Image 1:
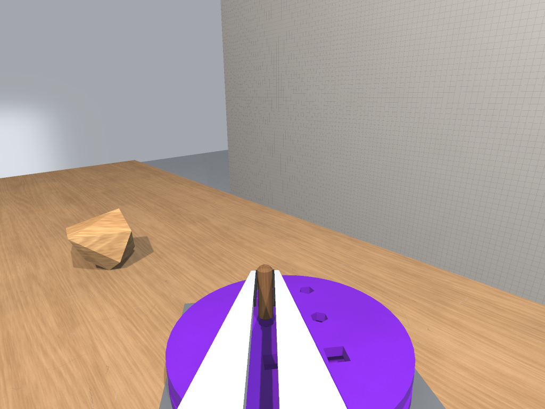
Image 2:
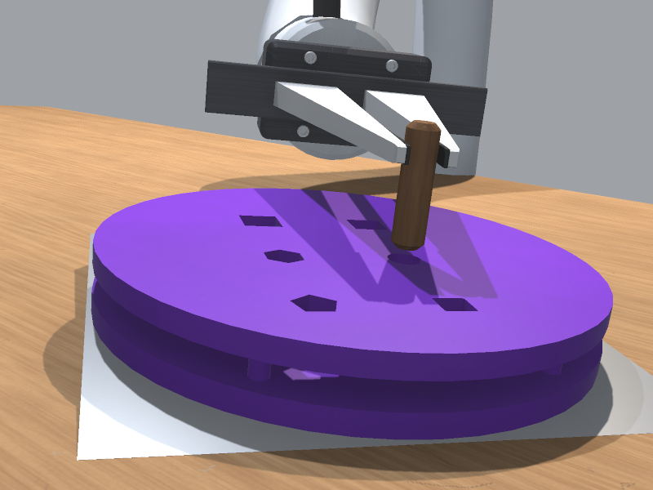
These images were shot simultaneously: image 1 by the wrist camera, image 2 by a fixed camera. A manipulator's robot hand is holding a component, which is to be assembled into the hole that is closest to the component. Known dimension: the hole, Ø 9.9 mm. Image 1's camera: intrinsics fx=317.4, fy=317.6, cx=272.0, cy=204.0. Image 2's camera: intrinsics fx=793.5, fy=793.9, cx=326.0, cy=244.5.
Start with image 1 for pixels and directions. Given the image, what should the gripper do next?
It's lined up and straight, so push it straight in.
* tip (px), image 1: [265, 317]
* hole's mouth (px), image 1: [266, 322]
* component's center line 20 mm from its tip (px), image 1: [265, 289]
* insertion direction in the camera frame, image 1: [0.02, 0.97, 0.25]
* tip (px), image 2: [406, 247]
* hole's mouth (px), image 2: [404, 258]
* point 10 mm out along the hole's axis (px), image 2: [409, 224]
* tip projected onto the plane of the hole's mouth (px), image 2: [405, 259]
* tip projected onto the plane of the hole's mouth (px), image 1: [266, 322]
